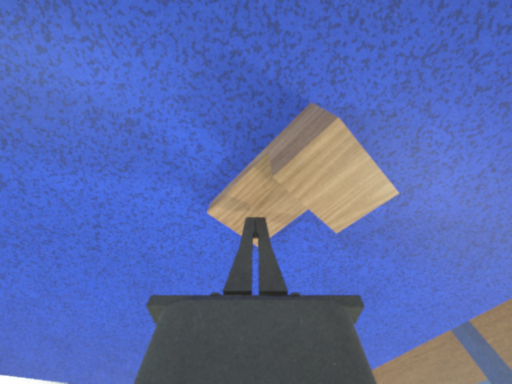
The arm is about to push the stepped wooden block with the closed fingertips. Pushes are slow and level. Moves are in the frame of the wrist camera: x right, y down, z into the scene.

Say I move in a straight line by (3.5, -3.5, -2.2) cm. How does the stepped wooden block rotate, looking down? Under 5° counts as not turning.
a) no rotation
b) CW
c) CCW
a

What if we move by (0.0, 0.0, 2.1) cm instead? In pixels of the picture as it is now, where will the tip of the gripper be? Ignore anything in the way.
(255, 216)
